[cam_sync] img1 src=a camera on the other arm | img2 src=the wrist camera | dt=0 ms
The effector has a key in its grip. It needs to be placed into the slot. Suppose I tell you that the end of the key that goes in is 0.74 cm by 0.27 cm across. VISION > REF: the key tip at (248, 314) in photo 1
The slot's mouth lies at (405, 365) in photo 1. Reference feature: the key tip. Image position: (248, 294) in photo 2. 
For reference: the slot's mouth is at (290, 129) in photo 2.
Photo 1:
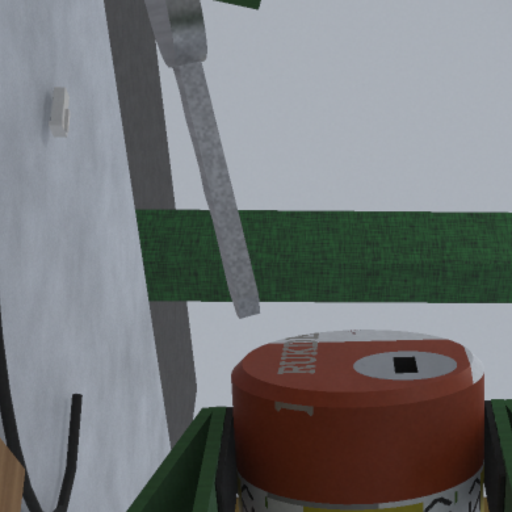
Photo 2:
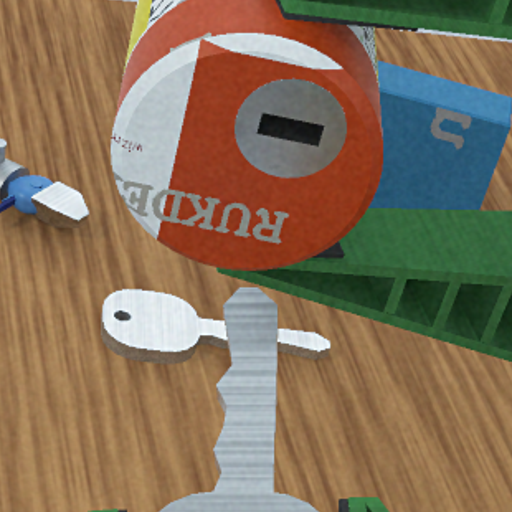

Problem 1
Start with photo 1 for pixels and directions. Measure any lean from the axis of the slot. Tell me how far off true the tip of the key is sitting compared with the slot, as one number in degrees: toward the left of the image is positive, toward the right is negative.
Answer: -10°

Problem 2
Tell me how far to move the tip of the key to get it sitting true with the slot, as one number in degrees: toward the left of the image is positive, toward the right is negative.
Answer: 10°

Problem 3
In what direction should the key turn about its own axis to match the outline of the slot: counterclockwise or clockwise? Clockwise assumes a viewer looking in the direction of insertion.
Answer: Clockwise

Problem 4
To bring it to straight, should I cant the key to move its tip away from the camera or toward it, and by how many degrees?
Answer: Tip toward the camera, 2°

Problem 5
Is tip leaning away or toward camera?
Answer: away
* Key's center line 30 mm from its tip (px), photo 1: (189, 75)
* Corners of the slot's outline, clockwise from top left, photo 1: (392, 357), (415, 357), (418, 373), (395, 373)
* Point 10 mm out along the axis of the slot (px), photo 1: (404, 288)
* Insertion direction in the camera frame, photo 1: [0.02, 0.96, 0.28]
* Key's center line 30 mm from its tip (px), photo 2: (240, 491)
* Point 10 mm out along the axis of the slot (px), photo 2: (289, 174)
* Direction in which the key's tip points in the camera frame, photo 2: [0.05, -0.80, 0.60]
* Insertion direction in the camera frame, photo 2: [0.05, -0.67, 0.74]
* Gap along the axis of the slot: 7 mm
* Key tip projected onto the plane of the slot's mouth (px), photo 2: (250, 261)
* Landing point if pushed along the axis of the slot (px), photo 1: (251, 368)
